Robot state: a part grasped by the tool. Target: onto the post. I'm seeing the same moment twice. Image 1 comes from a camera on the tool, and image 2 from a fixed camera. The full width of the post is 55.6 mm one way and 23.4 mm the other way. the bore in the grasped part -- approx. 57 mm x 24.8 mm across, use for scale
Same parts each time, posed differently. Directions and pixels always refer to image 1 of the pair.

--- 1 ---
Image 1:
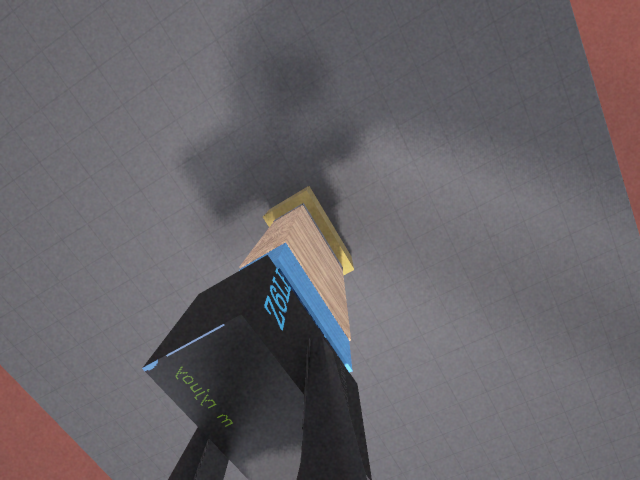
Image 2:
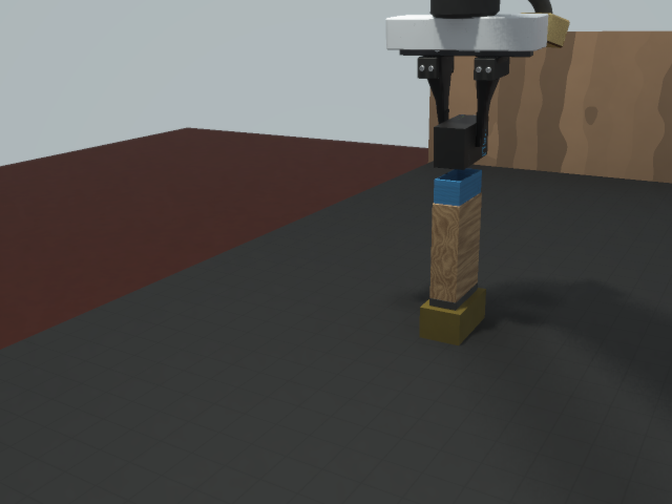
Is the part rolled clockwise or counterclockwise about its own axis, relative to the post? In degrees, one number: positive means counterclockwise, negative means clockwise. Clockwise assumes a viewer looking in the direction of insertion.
0.0
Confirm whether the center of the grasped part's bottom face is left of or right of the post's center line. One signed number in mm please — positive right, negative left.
-2.5
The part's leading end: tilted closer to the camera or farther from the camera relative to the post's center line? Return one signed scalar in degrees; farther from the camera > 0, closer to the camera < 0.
-2.0
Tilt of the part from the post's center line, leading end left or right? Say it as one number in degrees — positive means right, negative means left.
-2.0
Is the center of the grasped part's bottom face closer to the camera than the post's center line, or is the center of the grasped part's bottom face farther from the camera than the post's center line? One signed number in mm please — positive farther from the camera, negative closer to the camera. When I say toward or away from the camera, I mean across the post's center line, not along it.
-3.1
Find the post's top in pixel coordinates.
[291, 331]
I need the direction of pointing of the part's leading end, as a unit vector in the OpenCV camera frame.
[0.00, -0.32, 0.95]

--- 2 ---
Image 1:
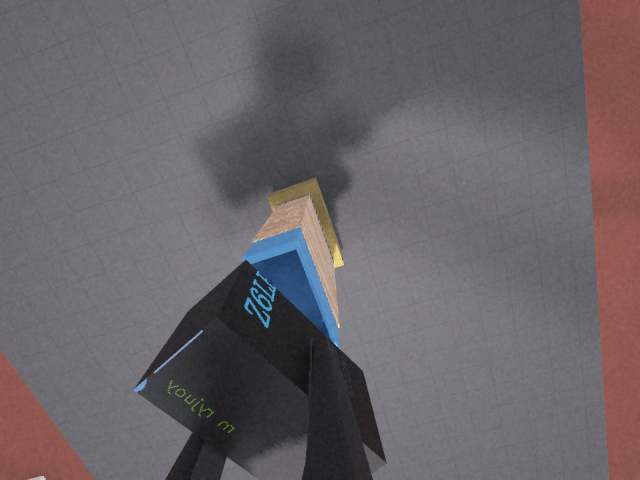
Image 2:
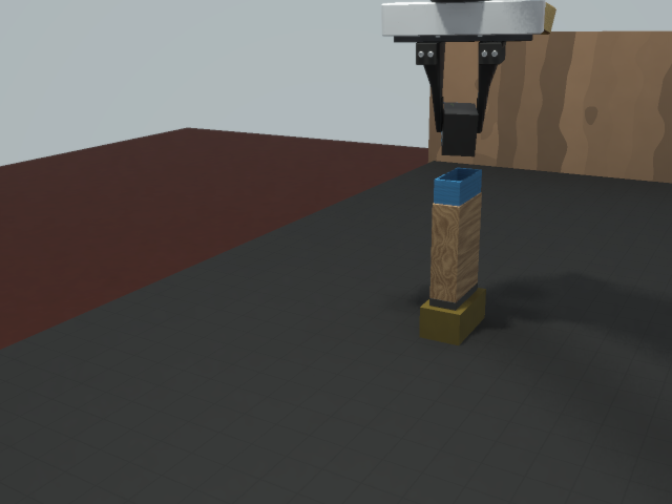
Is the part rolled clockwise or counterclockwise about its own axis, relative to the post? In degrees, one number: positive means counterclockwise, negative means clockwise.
+22.5
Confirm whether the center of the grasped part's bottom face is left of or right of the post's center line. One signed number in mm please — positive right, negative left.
-2.7
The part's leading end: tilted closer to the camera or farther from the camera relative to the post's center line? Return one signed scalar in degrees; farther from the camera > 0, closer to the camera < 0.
+0.6
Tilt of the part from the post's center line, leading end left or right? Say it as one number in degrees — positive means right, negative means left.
-3.2
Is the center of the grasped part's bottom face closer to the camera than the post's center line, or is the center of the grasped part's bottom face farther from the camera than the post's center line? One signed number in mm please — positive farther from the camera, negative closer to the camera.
+0.7
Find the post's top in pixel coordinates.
[293, 308]
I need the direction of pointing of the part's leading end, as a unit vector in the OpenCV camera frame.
[-0.05, -0.30, 0.95]

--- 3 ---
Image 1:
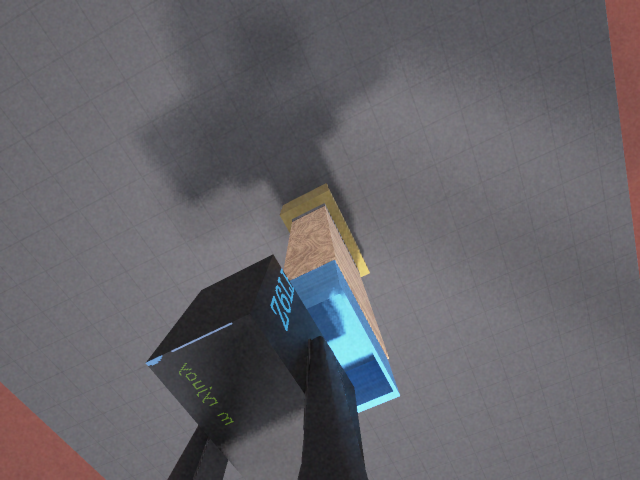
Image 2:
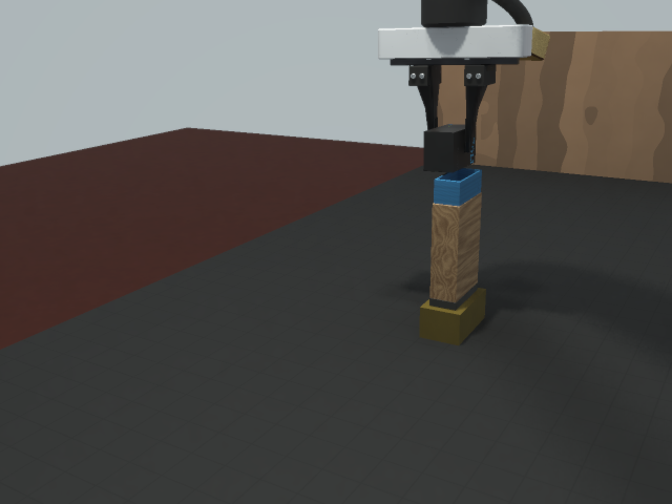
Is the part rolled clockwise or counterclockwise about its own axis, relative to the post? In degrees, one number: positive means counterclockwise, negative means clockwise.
+0.7
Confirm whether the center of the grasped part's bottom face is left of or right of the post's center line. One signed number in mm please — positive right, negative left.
-21.8
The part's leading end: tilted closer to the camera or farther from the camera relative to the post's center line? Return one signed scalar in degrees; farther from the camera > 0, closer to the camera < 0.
+1.0
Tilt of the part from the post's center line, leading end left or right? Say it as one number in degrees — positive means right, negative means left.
+1.9
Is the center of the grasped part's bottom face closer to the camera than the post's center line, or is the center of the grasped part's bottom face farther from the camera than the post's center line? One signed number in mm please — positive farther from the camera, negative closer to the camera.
-9.6
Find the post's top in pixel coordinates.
[343, 356]
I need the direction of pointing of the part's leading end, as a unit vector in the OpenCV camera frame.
[0.00, -0.32, 0.95]
